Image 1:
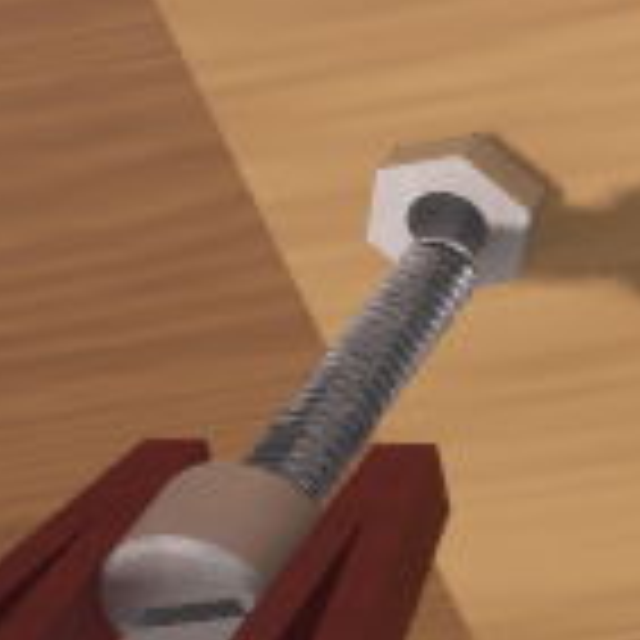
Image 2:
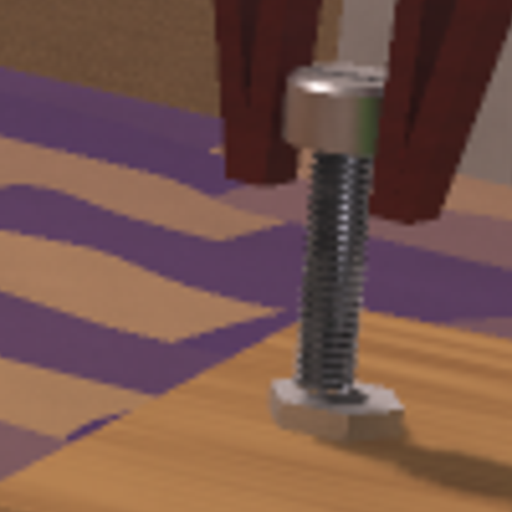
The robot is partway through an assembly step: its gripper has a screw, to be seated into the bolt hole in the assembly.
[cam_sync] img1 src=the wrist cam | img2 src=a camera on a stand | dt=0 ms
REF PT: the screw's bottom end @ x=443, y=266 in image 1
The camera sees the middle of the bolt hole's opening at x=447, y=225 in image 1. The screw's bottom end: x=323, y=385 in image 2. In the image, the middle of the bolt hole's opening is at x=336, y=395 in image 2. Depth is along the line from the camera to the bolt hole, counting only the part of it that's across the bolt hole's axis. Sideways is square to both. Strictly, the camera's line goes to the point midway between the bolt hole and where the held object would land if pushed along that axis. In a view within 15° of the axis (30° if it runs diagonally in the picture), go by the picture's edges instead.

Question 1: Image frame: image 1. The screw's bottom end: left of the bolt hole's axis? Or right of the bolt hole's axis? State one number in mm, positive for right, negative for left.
1.6
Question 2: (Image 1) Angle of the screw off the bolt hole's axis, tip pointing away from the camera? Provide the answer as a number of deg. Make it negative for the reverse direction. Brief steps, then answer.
Tip at x=443, y=266
20 mm back along its center line: x=279, y=486
If it were straight, that would be at x=282, y=478
The difference has a component of 8.9 px farther from the camera
At about 11.44 px/mm, that's 8.9 / 11.44 = 0.8 mm
Its back end leans asin(0.8 / 20) = 2° that way, so its tip points closer to the camera
Answer: -2
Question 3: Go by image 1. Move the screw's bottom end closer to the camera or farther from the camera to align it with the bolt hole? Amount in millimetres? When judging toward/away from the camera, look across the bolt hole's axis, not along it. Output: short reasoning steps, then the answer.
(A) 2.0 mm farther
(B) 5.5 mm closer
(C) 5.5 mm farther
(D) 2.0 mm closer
Image 1: tip at x=443, y=266, bolt hole at x=447, y=225
Image 2: tip at x=323, y=385, bolt hole at x=336, y=395
Let g be the gap along the axis, d the offset away from image 1's camera, and s the offset to the right in image 1
s ≈ 1.6 mm
In image 1 it looks 2.3 mm out along the axis: 0.73 g + 0.68 d = 2.3
In image 2 it looks 0.7 mm out along the axis: 0.96 g - 0.09 d - 0.25 s = 0.7
Solving: g = 1.3 mm, d = 2.0 mm
Answer: D
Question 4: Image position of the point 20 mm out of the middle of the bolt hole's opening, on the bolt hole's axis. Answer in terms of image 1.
x=287, y=431
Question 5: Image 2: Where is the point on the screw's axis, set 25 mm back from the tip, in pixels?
x=346, y=122
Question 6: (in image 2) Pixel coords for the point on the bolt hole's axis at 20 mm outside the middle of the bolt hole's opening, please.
x=362, y=186
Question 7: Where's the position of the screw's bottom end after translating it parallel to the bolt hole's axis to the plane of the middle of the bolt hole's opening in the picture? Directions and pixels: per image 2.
x=322, y=399
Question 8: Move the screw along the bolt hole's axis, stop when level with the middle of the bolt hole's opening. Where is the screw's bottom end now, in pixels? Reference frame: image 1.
x=453, y=253
